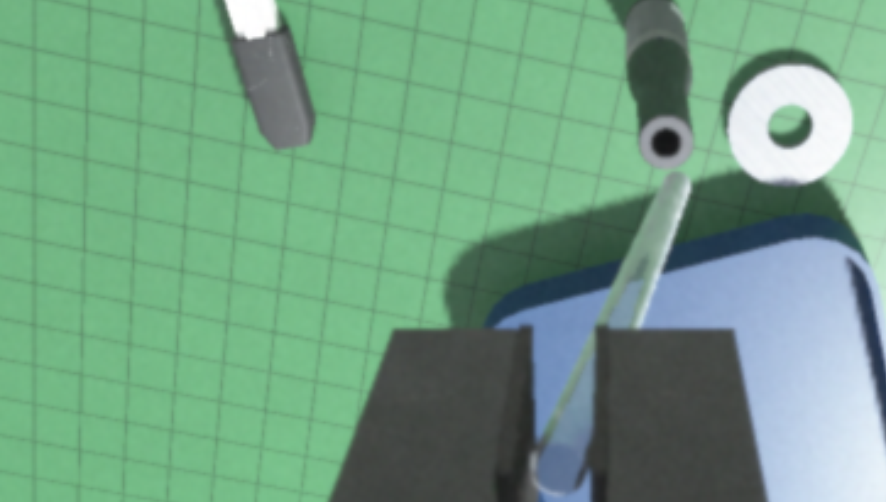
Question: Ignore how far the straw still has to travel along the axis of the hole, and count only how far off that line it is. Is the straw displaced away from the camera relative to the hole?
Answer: Yes
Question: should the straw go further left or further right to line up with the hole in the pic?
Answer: further left
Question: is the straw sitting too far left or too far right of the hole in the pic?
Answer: too far right
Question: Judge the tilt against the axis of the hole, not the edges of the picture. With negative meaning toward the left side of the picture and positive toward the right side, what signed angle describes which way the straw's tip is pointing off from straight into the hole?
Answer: +6°
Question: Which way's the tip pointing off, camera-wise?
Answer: Away from the camera.
